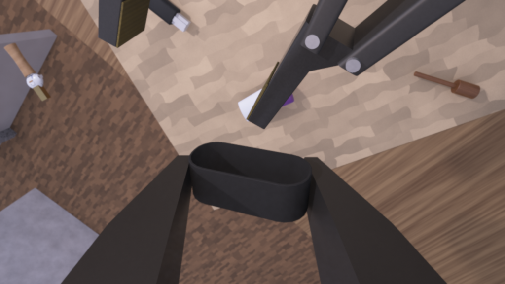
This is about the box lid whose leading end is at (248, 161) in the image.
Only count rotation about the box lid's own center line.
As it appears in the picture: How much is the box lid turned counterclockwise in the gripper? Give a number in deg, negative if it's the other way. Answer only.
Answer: -22

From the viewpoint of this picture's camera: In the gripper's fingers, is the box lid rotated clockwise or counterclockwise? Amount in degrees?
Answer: clockwise, 22°

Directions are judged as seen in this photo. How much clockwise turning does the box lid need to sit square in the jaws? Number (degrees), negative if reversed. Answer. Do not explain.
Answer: -22
